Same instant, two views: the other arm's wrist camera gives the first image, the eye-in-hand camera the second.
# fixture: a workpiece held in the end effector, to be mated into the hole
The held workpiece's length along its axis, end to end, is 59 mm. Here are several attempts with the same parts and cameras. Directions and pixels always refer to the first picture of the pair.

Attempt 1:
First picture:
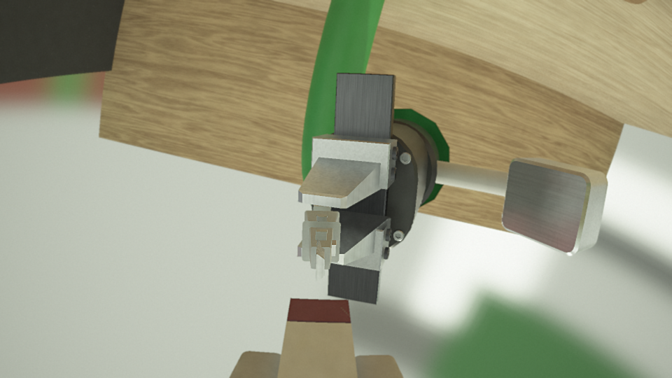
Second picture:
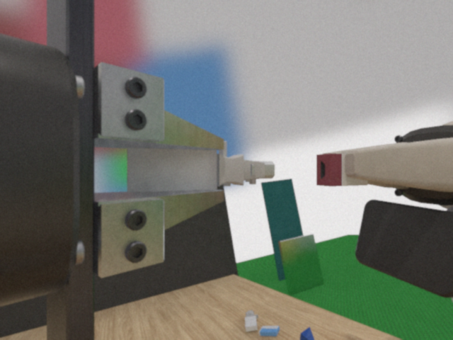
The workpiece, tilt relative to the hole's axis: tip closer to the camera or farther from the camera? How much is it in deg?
0.0 degrees

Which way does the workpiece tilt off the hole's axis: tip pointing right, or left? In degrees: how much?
0.0 degrees

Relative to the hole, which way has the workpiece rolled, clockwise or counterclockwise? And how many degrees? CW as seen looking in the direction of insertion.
0.0 degrees

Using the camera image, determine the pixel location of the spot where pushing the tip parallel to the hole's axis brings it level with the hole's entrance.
x=318, y=334

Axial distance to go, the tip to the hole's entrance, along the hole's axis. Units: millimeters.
27 mm

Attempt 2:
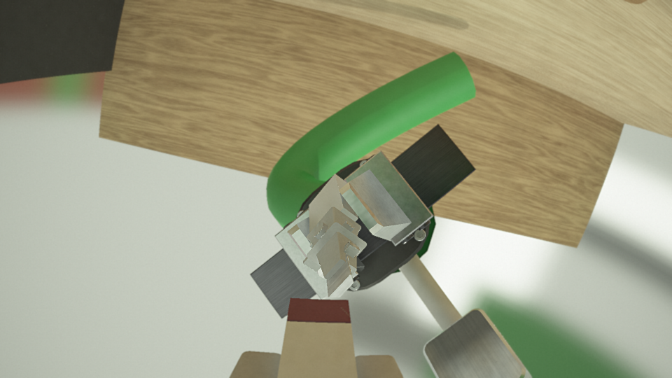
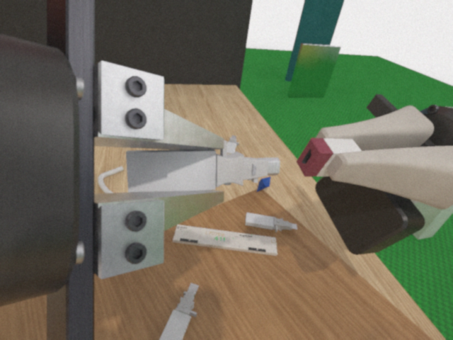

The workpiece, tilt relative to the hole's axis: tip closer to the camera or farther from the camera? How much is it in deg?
5.7 degrees farther

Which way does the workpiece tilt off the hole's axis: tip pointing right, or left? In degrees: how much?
2.7 degrees right

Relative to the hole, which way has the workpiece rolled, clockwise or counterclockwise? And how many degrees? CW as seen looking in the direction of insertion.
36.2 degrees counterclockwise

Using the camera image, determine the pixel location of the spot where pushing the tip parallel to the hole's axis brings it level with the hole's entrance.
x=347, y=332

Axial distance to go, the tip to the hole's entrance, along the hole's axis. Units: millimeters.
16 mm

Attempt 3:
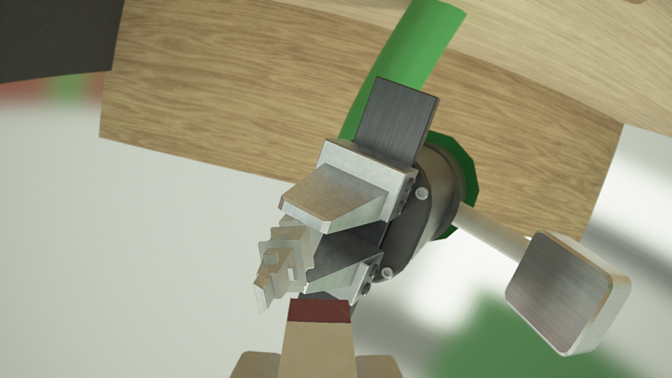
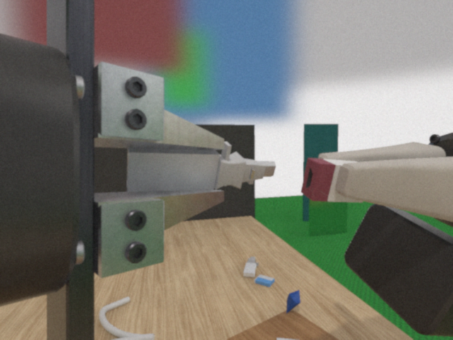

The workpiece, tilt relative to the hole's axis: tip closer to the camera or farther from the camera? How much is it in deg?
2.0 degrees farther

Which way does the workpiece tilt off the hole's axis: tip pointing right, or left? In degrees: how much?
8.4 degrees left

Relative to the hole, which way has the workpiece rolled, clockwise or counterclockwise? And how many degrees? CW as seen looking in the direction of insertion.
8.5 degrees clockwise

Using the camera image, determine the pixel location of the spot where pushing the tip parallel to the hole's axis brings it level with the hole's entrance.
x=251, y=329

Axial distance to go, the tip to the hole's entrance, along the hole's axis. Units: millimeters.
10 mm
